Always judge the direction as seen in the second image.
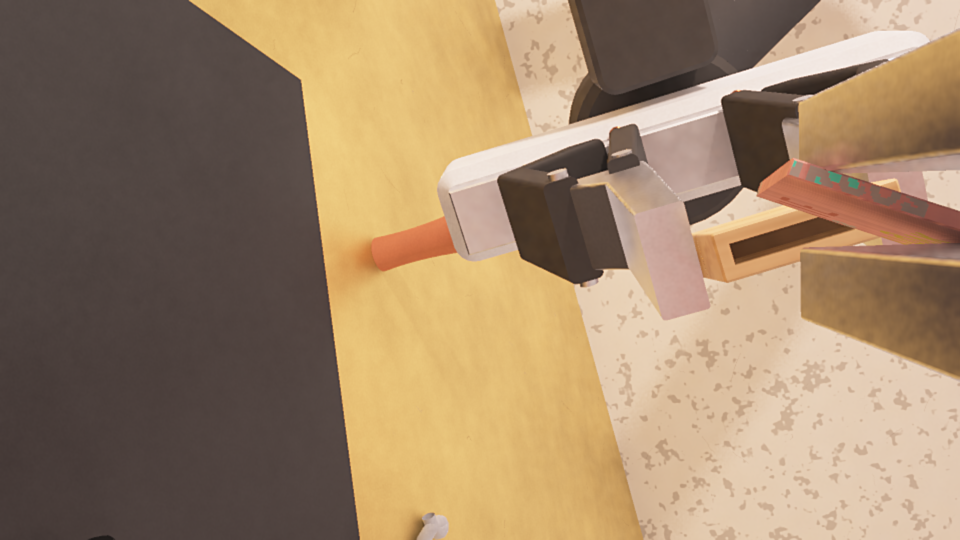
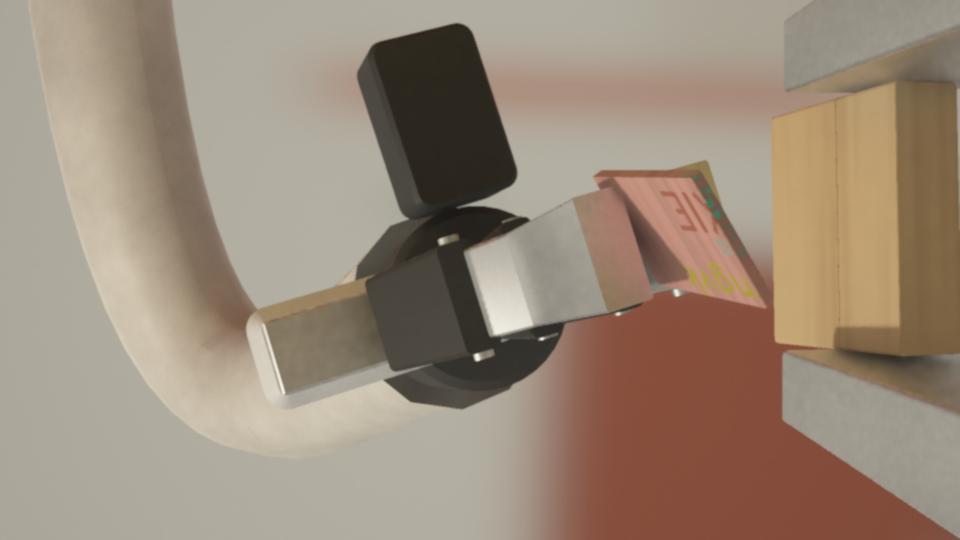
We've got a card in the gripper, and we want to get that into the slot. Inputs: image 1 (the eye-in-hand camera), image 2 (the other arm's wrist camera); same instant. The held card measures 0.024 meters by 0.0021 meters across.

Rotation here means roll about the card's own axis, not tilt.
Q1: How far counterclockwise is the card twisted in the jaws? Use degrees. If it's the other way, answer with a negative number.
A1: 20.5
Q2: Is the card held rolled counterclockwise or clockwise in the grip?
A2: counterclockwise
